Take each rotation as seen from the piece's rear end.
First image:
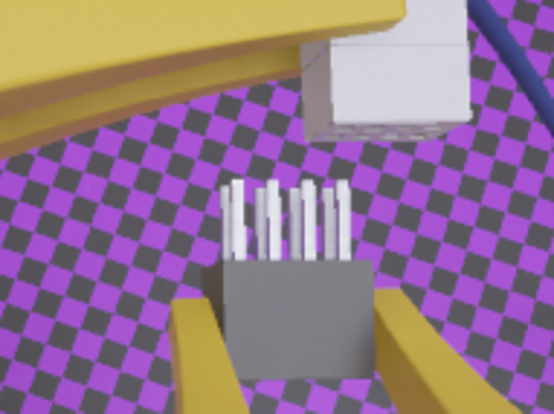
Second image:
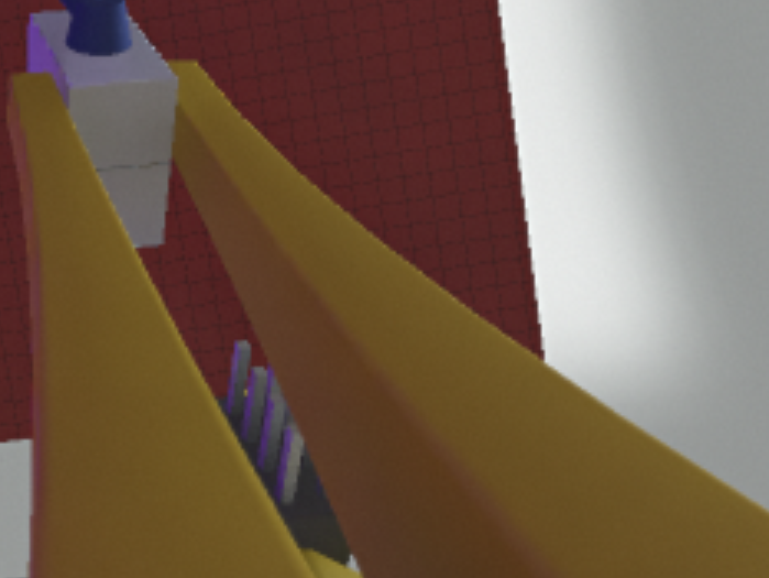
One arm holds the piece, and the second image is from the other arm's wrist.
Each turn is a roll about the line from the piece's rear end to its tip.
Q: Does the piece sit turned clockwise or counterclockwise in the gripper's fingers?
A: Clockwise
